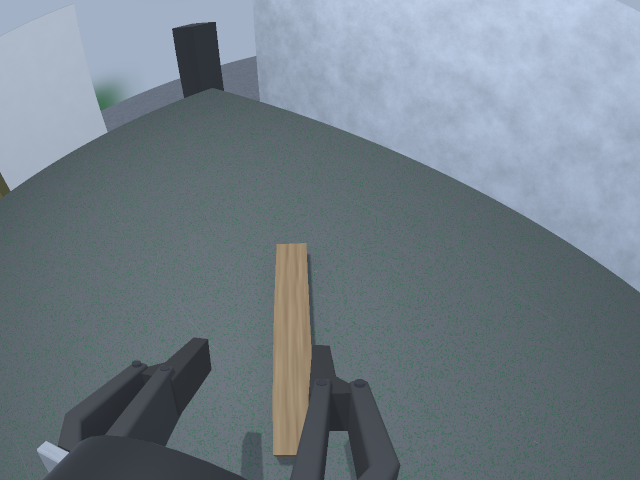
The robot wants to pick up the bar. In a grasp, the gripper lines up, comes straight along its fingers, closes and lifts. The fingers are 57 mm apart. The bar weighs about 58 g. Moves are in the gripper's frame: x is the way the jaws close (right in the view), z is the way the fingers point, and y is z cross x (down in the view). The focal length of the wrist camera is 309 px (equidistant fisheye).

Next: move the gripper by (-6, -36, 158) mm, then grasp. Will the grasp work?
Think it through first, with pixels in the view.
Open fingertips: (255, 253) and (311, 254)
Their height above the table: 12 mm
Way in: clear.
The fingers overlap it by 18 mm from their tips.
Width at the pads: 33 mm
Once gripped, the pads press on it about 10° from head-on.
Weight: about 58 g
Center of mass: (292, 336)
The pads can hold that.
Answer: Yes

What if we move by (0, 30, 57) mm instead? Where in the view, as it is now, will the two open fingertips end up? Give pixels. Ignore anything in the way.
(238, 356) and (314, 360)

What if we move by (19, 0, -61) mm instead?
(204, 427) and (358, 436)
